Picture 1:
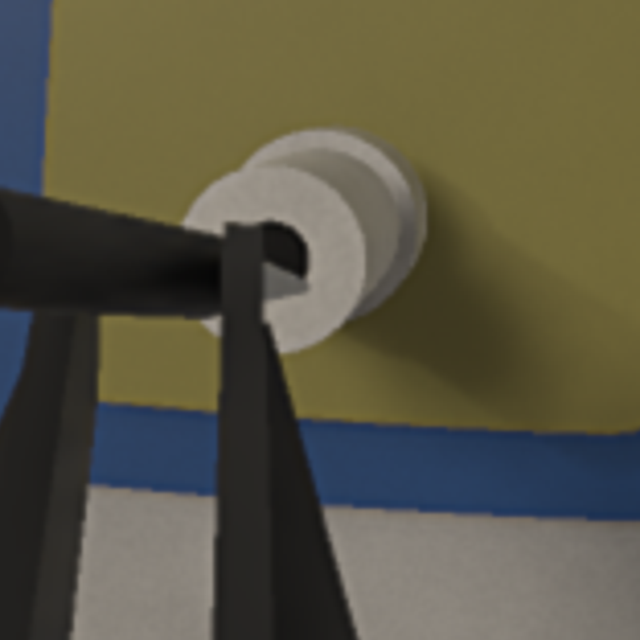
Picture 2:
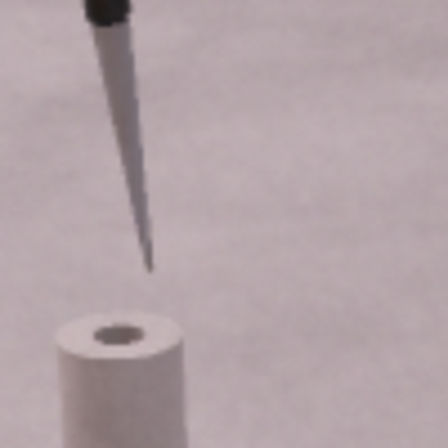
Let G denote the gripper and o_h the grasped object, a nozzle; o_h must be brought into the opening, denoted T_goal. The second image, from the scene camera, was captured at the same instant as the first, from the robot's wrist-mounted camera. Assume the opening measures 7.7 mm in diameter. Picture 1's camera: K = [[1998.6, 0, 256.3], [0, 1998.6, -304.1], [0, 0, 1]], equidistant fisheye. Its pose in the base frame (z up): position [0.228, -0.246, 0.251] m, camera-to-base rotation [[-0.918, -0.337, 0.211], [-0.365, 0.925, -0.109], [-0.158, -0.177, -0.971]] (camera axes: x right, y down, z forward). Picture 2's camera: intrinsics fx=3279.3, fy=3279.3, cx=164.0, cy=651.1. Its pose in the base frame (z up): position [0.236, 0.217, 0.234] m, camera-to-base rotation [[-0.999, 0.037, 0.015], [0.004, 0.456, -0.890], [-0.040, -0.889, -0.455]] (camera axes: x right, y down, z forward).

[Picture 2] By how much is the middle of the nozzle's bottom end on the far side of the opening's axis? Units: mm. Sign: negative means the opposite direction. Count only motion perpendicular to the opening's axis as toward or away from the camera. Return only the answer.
0

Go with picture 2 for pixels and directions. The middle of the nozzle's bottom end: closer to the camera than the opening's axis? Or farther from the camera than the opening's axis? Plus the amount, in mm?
0 mm

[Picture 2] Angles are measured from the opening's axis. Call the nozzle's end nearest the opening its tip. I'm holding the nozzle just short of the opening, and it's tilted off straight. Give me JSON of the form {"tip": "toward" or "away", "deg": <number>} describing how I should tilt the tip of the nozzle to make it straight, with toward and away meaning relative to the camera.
{"tip": "away", "deg": 6}

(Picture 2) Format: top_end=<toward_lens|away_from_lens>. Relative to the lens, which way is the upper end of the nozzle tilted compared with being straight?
top_end=away_from_lens

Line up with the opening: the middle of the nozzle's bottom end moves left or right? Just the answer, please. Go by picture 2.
left

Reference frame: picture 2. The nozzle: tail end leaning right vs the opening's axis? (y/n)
no

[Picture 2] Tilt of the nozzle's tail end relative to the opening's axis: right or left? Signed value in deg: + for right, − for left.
-6
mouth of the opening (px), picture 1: (270, 259)
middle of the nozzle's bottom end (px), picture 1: (304, 287)
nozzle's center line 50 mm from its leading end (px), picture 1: (152, 269)
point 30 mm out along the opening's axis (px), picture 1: (213, 296)
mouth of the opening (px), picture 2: (119, 335)
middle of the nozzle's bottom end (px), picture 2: (150, 271)
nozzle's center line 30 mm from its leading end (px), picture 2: (116, 60)
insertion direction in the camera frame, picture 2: [0.04, 0.89, 0.46]
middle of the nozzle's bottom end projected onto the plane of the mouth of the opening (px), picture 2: (152, 333)
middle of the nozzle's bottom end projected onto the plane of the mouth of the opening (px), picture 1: (318, 276)

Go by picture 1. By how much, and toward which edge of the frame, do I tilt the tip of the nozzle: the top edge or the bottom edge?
8° toward the top edge

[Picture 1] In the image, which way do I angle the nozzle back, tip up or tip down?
Tip up

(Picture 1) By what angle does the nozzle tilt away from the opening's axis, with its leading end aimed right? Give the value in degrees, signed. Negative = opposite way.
4

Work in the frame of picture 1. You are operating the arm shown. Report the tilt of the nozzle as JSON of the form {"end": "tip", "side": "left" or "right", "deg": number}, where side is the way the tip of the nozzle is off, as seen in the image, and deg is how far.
{"end": "tip", "side": "right", "deg": 4}
